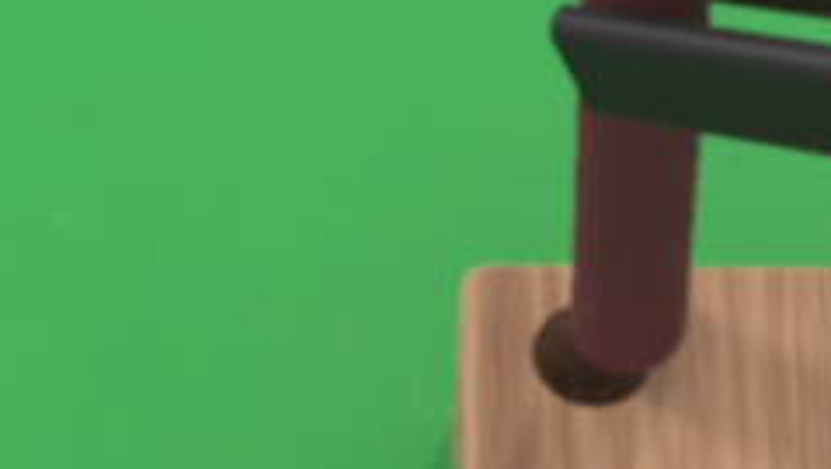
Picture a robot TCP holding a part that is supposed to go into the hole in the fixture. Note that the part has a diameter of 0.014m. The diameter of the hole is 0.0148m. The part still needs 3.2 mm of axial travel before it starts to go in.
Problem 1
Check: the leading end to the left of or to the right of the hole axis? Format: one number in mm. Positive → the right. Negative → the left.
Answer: 3.7
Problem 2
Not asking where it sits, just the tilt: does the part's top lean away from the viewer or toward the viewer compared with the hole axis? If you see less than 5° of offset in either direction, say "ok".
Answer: ok
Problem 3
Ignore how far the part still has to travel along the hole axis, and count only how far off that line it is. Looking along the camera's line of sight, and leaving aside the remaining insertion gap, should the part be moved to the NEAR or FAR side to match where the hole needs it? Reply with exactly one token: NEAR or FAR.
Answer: NEAR
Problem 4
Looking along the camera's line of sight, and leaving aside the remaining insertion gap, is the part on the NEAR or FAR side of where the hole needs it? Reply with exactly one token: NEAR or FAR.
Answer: FAR
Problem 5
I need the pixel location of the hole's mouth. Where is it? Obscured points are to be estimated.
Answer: [593, 354]
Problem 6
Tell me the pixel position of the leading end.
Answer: [628, 323]
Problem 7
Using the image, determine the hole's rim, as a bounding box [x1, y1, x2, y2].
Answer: [532, 302, 654, 407]
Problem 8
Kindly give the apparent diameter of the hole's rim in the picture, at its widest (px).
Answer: 123 px
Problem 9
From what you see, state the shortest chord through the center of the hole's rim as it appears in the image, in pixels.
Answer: 105 px
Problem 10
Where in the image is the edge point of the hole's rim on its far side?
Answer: [600, 302]
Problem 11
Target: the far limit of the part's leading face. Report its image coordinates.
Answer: [634, 274]
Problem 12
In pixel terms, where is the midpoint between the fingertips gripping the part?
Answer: [634, 2]
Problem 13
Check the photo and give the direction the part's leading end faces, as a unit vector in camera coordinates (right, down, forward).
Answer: [-0.01, 0.53, 0.85]
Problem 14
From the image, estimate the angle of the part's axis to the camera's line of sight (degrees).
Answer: 32°
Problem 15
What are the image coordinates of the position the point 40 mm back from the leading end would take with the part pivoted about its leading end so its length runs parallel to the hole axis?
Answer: [654, 138]
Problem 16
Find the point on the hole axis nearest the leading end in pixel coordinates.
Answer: [594, 340]
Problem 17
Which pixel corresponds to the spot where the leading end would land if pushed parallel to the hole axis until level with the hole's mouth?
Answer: [626, 336]
